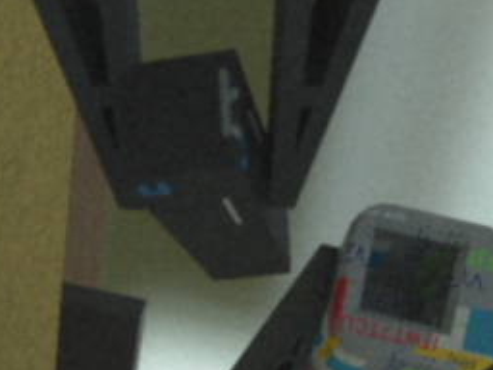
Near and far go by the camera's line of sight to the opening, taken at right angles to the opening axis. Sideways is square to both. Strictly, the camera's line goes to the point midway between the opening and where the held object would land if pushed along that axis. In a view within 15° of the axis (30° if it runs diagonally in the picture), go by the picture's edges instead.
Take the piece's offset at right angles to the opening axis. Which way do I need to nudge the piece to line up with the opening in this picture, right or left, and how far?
Right, 33 mm
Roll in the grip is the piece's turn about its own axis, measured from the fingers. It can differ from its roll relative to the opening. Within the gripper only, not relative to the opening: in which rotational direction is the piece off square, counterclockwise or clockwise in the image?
Counterclockwise
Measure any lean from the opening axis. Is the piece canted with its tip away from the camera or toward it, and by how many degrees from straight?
Tip away from the camera, 13°
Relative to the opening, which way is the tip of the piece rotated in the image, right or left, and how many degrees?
Right, 8 degrees
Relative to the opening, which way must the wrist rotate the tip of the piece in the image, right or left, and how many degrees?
Left, 8 degrees
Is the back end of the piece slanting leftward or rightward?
It slants leftward.
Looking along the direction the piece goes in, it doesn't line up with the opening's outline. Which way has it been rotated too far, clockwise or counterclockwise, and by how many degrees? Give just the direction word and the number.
counterclockwise 15
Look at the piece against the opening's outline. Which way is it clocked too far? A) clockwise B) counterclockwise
B
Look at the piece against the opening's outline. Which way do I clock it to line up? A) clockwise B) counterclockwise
A
